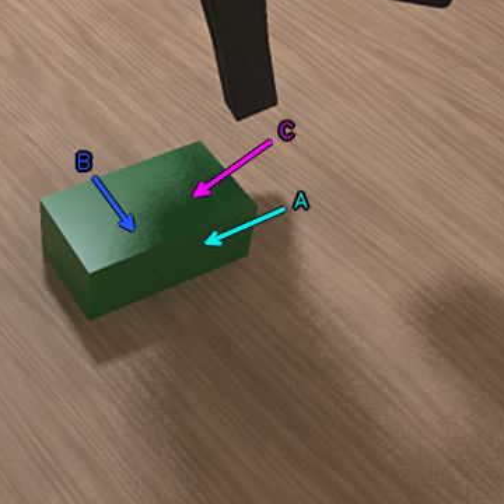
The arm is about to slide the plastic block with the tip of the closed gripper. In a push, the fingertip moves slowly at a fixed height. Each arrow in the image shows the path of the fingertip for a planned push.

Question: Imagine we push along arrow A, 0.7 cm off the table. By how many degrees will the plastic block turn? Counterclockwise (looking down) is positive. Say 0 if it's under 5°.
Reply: -15
